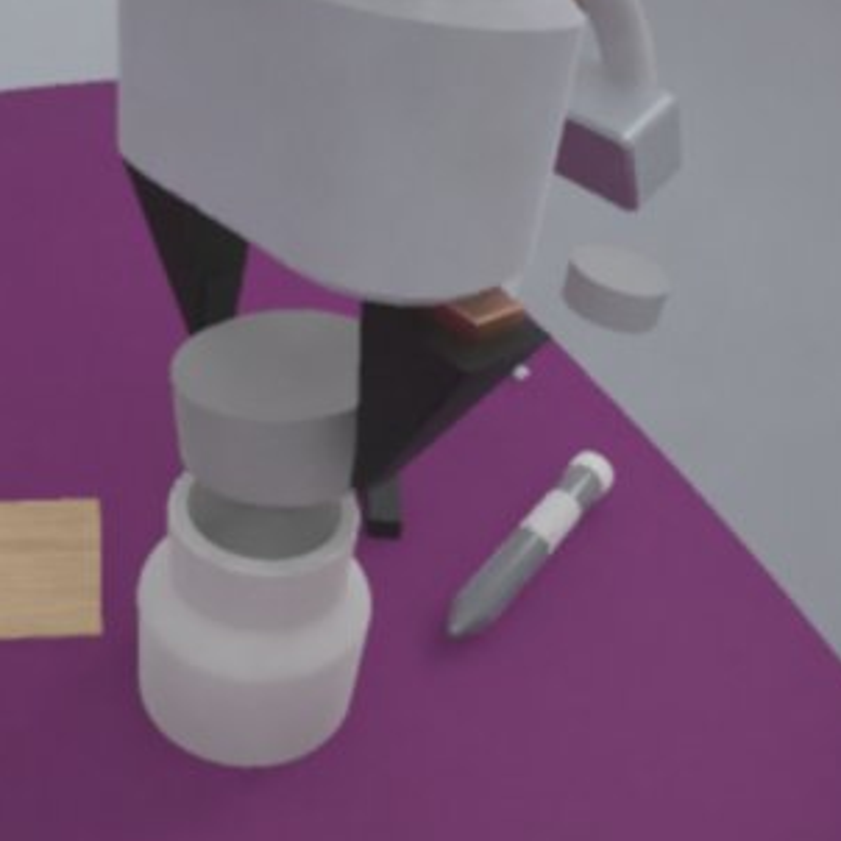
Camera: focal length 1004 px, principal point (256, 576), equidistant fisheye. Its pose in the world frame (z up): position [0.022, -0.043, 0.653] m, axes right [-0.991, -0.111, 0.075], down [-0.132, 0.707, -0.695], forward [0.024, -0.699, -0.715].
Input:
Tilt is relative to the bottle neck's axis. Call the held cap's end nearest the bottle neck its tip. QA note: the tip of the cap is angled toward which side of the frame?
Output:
Right
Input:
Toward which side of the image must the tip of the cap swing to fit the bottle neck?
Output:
Left
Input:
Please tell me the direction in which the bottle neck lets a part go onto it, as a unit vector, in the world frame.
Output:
[0.00, 0.00, -1.00]
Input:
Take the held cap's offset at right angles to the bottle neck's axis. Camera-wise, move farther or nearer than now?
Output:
Nearer
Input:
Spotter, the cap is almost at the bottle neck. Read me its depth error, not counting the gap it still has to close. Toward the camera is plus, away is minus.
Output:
-4 mm
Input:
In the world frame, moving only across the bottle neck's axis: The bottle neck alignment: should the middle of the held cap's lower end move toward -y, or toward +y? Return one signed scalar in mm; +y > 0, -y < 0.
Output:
4
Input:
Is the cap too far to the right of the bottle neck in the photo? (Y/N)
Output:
Y
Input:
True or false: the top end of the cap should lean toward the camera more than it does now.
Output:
True
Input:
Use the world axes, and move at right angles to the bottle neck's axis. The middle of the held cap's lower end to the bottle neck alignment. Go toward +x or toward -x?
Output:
+x
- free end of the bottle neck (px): (264, 505)
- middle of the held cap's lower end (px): (290, 441)
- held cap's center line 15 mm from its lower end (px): (287, 386)
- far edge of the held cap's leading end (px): (297, 386)
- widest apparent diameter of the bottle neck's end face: 183 px
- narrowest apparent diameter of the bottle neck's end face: 121 px
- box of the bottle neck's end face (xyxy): [173, 448, 355, 570]
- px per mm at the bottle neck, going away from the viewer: 2.7
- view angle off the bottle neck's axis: 48 degrees
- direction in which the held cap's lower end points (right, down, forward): [0.06, 0.76, 0.65]
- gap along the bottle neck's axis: 18 mm
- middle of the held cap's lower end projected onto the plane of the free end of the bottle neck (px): (283, 496)
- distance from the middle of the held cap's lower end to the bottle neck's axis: 6 mm
